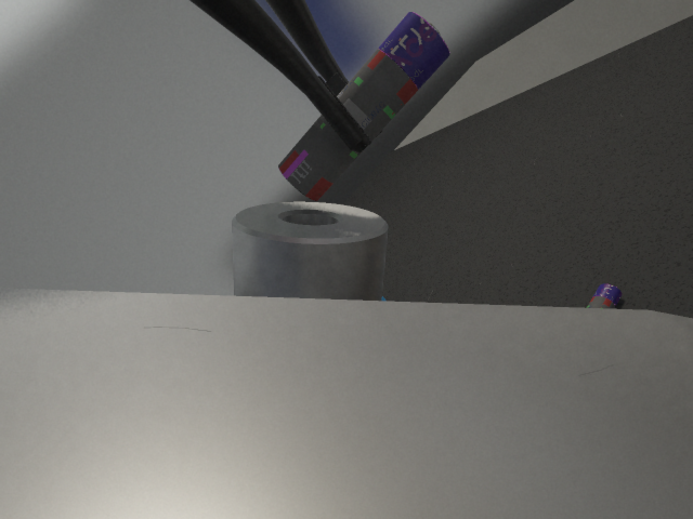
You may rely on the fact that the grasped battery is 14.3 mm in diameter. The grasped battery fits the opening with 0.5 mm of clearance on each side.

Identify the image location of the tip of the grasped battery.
(297, 183)
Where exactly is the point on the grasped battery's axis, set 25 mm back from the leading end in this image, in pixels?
(360, 113)
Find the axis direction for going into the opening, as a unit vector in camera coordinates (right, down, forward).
[-0.06, 0.94, 0.33]
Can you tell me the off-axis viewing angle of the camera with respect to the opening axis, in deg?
76
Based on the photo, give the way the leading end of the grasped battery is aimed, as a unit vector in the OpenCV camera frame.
[-0.68, 0.69, 0.26]
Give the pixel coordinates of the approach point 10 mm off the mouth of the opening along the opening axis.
(312, 179)
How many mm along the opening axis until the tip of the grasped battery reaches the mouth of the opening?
7.6 mm
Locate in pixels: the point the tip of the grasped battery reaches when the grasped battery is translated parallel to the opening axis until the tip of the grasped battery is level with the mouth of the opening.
(297, 210)
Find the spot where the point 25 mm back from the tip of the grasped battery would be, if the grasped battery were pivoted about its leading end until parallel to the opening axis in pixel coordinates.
(299, 85)
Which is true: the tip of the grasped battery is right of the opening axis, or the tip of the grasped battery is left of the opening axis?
Left
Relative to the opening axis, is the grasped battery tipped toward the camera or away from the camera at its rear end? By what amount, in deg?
5° toward
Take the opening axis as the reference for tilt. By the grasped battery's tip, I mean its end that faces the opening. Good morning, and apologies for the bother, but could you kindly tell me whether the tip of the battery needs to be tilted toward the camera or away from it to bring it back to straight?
Toward
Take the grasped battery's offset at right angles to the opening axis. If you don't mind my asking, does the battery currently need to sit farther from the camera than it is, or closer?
closer
